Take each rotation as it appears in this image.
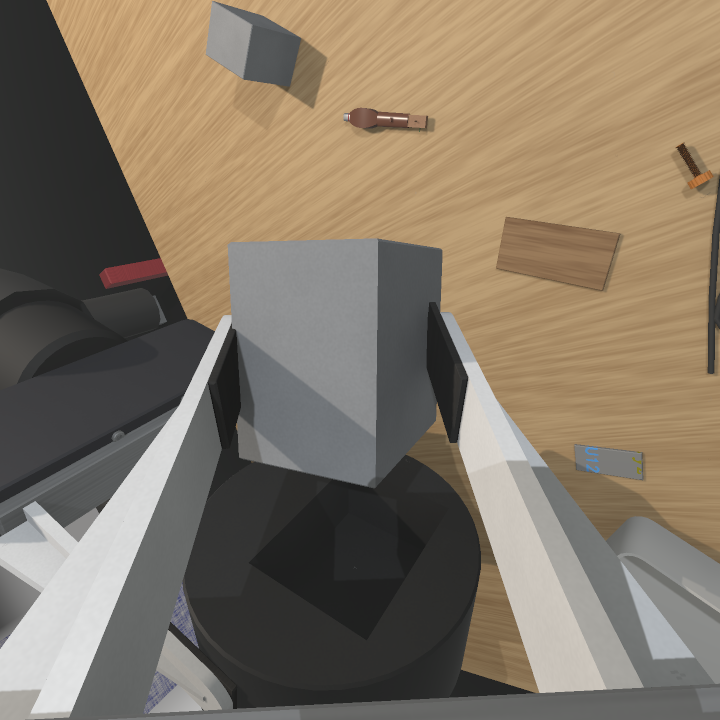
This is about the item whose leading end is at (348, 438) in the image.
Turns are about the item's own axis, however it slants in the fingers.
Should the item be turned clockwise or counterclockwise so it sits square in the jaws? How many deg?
28 degrees counterclockwise
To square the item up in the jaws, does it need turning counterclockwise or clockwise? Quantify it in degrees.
28 degrees counterclockwise
